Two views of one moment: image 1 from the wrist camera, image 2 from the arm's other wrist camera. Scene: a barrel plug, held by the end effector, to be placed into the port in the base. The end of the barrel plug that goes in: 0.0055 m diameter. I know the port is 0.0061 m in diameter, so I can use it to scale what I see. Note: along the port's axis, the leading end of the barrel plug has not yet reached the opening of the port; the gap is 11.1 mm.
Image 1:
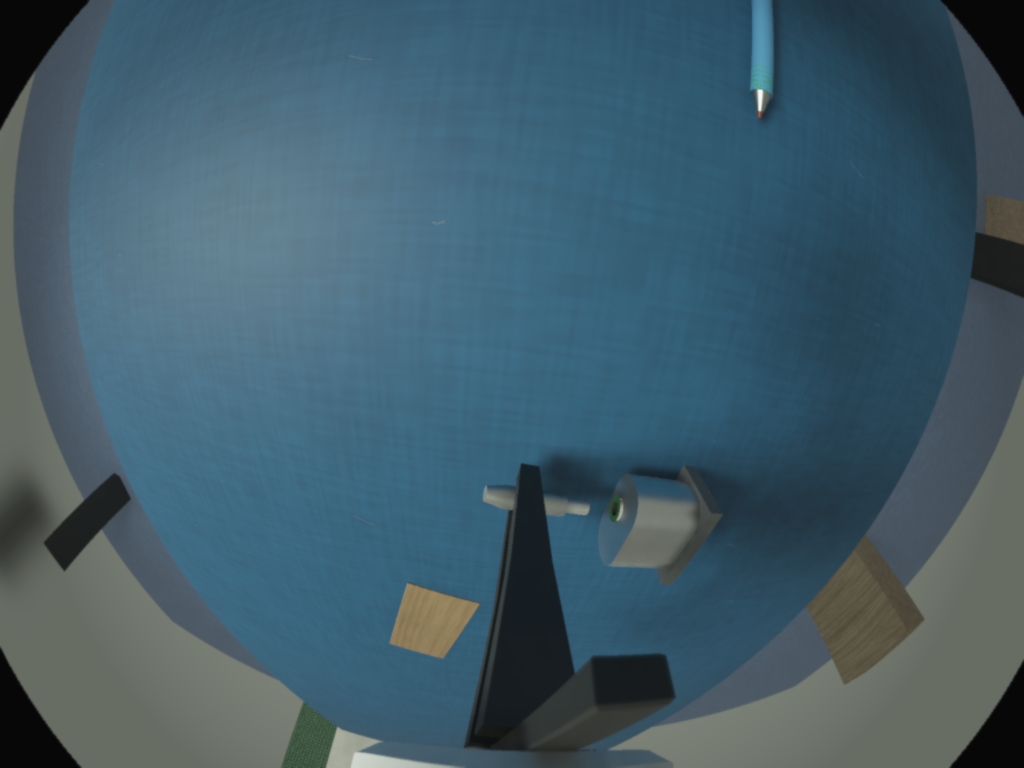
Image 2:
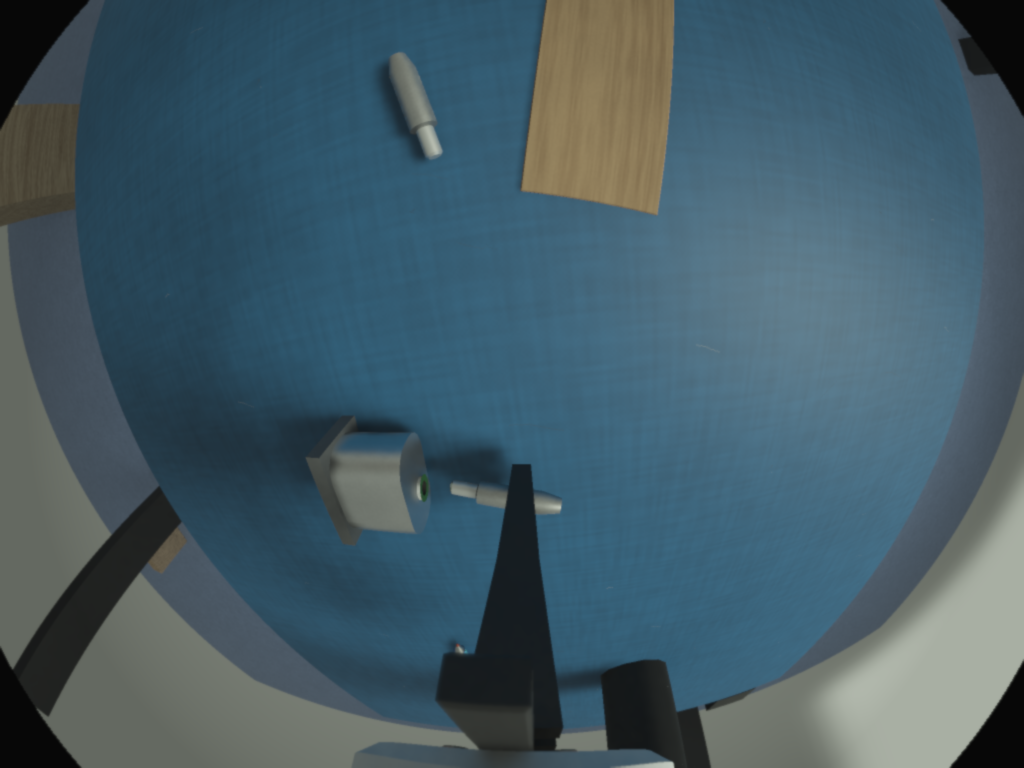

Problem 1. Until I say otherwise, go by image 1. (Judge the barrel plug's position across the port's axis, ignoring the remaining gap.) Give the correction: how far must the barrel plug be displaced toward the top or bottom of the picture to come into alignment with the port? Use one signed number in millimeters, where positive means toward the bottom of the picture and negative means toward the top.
-1.2 mm
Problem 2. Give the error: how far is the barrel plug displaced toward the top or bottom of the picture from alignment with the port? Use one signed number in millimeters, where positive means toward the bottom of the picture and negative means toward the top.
+1.2 mm
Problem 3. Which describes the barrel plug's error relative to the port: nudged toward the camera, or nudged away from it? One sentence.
It's nudged away from the camera.
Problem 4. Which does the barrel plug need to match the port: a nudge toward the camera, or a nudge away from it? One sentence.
It needs a nudge toward the camera.
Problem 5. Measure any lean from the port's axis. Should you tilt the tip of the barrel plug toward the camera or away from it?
toward
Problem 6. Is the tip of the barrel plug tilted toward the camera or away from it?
away
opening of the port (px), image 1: (615, 508)
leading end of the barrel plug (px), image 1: (587, 508)
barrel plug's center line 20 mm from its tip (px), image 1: (540, 502)
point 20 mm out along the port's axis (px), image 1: (567, 502)
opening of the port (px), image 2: (424, 488)
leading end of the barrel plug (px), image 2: (451, 486)
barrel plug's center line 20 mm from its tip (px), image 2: (503, 496)
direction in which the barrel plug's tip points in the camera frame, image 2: [-0.98, -0.13, 0.14]
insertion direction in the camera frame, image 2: [-1.00, 0.03, 0.05]
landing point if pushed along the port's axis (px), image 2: (423, 485)
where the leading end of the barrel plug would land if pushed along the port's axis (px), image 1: (613, 511)
